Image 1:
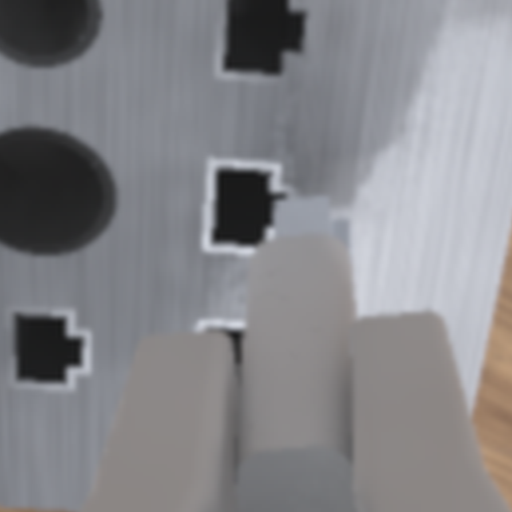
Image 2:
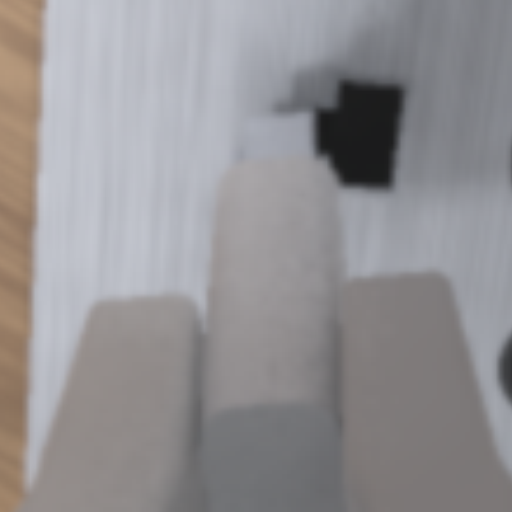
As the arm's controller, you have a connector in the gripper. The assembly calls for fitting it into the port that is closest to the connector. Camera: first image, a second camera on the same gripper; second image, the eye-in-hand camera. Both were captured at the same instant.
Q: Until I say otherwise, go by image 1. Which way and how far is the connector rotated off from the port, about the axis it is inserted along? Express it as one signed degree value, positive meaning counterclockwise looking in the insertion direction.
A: +12°
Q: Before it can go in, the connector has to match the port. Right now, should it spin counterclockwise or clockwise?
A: clockwise
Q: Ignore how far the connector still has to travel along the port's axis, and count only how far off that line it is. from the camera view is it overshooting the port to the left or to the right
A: to the right
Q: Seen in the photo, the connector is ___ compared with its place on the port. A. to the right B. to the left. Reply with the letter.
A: A
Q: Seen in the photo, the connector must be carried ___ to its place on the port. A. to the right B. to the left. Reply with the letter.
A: B
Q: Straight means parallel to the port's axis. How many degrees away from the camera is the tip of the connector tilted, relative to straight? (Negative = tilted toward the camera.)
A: 6°
